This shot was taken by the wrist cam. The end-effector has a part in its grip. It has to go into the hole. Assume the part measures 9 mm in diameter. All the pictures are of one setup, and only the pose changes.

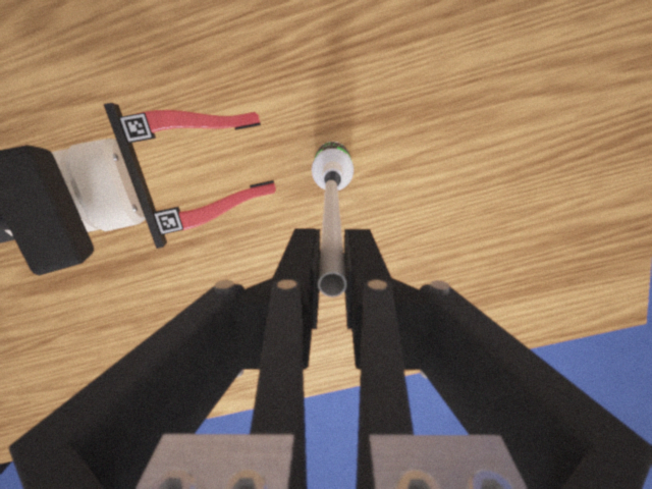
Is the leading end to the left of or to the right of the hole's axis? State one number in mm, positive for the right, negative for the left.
-1
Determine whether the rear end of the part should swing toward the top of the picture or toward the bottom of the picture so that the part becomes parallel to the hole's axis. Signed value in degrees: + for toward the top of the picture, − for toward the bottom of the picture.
-2.2
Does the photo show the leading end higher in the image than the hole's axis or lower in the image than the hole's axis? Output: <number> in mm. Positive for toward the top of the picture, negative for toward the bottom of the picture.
-5
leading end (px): x=331, y=186
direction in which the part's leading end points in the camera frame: [0.00, -0.37, 0.93]
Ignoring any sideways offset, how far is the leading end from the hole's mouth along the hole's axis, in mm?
Hard to tell from nearly end-on: probably 0 to 22 mm. A side view would settle it.

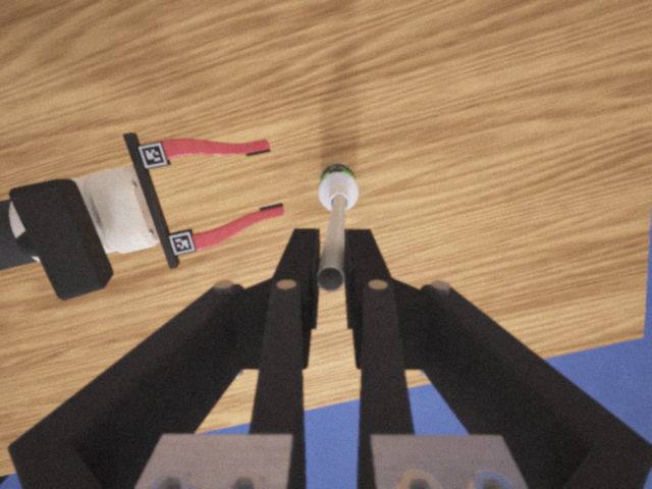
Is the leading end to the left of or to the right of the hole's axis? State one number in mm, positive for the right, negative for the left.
0
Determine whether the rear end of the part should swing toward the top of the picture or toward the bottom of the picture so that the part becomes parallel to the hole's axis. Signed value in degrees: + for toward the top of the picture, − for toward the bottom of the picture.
-5.5
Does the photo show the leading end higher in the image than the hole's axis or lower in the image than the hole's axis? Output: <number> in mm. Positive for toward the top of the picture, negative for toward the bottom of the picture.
+5
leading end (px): x=339, y=199
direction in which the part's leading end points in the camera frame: [0.04, -0.29, 0.95]
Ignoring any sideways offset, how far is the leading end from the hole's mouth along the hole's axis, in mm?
Hard to tell from nearly end-on: probably 0 to 28 mm. A side view would settle it.

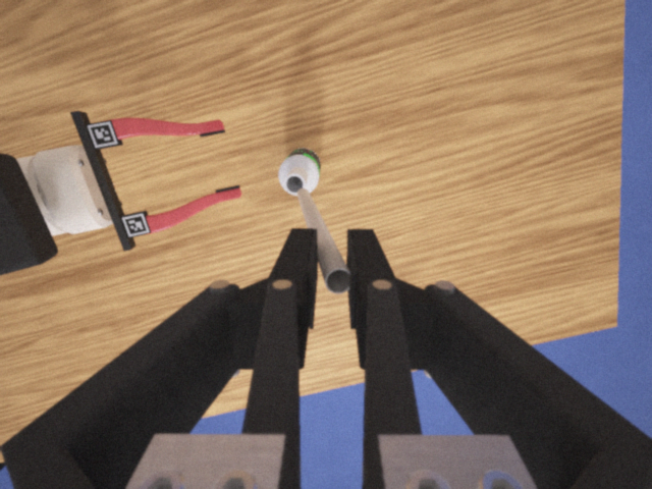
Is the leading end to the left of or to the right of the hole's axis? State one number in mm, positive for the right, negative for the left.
+7
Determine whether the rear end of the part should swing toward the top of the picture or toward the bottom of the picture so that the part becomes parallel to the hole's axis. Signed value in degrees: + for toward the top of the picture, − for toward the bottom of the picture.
-3.5
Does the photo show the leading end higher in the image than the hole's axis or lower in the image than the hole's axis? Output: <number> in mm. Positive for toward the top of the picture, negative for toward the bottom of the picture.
-5
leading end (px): x=303, y=194
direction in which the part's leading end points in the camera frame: [-0.14, -0.32, 0.94]
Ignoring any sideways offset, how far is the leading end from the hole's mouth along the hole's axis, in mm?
Hard to tell from nearly end-on: probably 3 to 32 mm. A side view would settle it.

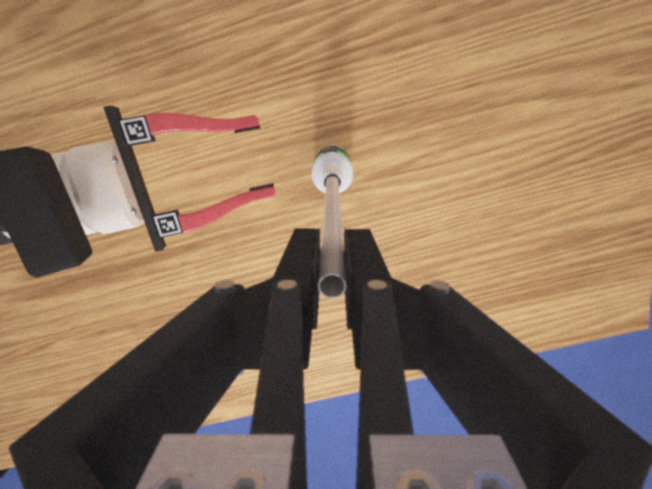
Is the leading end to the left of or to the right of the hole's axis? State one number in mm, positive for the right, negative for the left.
0
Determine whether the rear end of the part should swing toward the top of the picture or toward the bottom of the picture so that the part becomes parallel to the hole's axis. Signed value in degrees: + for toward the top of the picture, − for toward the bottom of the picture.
0.0
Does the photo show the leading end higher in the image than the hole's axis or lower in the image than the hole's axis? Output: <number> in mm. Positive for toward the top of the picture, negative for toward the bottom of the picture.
0
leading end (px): x=332, y=182
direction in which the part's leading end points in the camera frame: [0.00, -0.38, 0.92]
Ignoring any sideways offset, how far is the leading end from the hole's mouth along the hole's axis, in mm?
Hard to tell from nearly end-on: probably 0 to 20 mm. A side view would settle it.

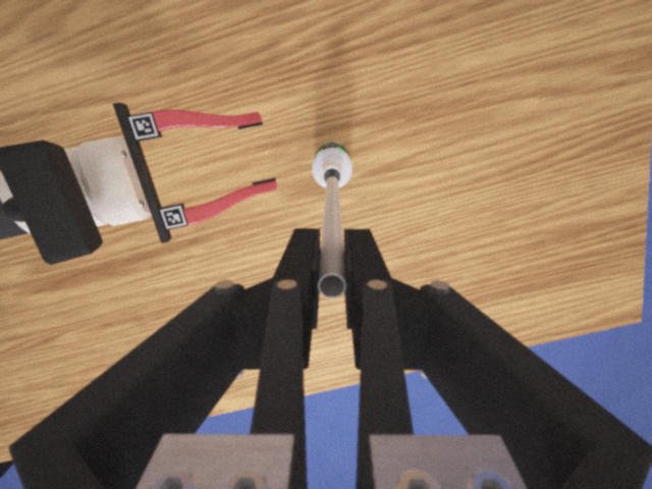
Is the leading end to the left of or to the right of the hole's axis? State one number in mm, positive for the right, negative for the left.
0
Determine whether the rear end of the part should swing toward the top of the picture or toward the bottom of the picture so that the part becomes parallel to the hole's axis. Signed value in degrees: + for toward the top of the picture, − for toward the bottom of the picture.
0.0
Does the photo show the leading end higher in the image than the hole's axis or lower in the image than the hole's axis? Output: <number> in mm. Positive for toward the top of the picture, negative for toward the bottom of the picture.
-2
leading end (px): x=332, y=182
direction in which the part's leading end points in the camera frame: [0.00, -0.38, 0.92]
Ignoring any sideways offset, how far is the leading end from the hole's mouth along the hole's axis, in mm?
Hard to tell from nearly end-on: probably 4 to 33 mm. A side view would settle it.

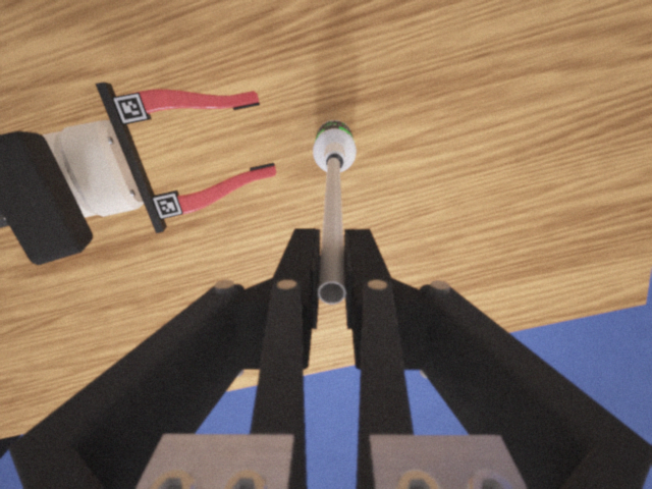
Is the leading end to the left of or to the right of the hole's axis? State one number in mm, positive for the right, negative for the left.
-1
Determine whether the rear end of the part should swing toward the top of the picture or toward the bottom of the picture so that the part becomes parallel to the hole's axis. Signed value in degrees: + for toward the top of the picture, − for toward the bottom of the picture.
+0.6
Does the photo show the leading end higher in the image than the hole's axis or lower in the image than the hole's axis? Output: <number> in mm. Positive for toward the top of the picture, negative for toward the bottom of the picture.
-1
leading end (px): x=333, y=164
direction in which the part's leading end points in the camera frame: [0.01, -0.47, 0.88]
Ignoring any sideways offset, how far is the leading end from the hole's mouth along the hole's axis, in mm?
Hard to tell from nearly end-on: probably 0 to 20 mm. A side view would settle it.

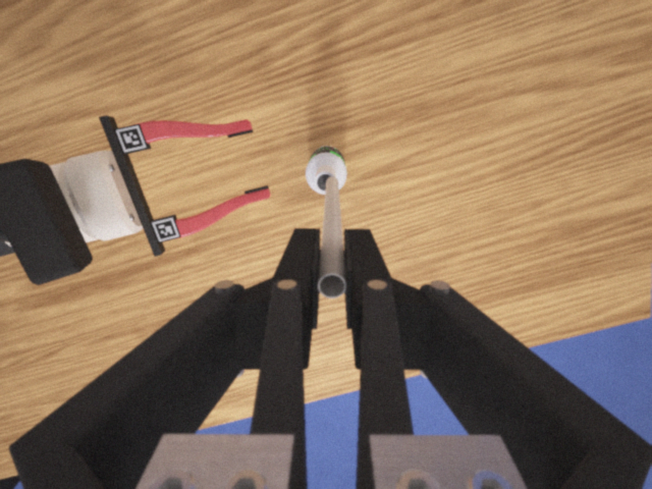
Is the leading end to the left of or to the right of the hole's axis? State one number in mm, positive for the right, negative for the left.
+5
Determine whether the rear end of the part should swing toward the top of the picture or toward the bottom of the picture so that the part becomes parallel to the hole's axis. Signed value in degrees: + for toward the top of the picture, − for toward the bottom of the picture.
0.0
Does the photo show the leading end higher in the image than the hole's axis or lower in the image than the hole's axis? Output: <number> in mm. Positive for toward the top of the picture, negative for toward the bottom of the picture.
+1
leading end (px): x=332, y=182
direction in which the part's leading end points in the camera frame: [0.00, -0.38, 0.92]
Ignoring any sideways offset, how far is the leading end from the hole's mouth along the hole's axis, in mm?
Hard to tell from nearly end-on: probably 0 to 25 mm. A side view would settle it.

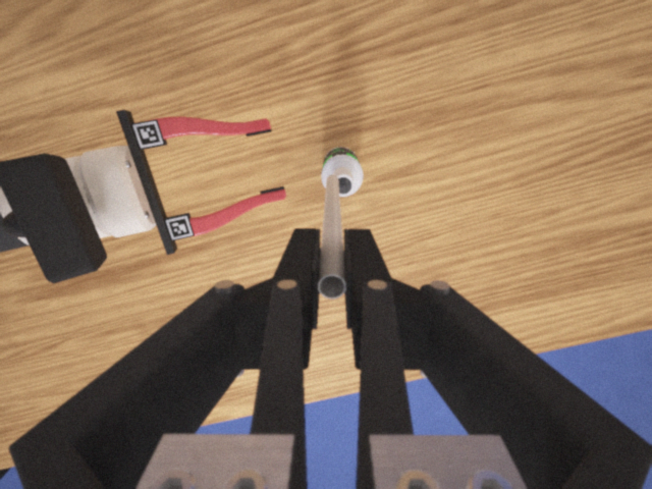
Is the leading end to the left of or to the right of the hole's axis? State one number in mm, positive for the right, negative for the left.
-8
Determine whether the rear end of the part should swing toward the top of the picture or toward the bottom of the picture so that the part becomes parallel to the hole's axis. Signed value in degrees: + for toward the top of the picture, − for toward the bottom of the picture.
0.0
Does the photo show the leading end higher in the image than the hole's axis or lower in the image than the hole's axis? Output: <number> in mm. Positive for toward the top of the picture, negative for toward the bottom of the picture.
+4
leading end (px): x=332, y=180
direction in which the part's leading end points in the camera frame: [0.00, -0.39, 0.92]
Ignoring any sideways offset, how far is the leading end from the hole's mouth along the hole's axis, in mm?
Hard to tell from nearly end-on: probably 0 to 20 mm. A side view would settle it.
